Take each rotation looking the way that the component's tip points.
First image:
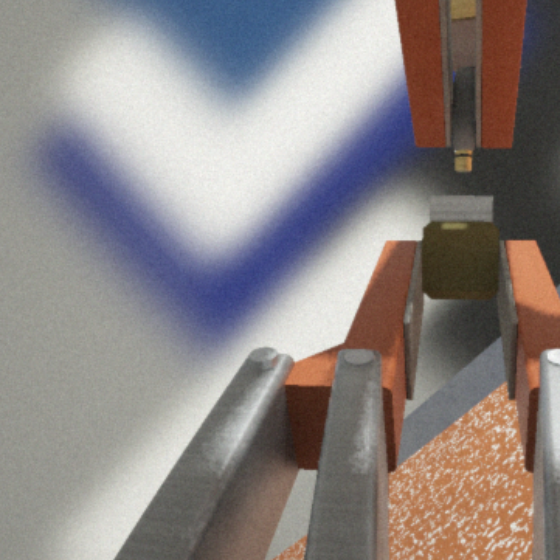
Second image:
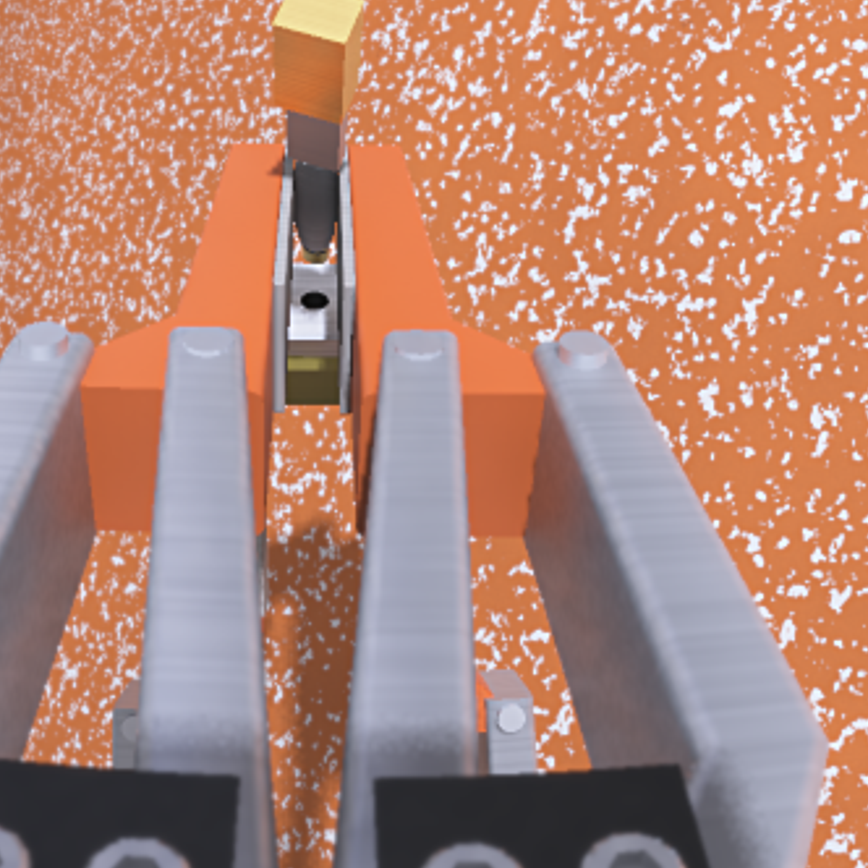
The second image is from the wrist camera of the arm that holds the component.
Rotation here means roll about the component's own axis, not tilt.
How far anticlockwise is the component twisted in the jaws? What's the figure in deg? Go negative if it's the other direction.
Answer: -18.4
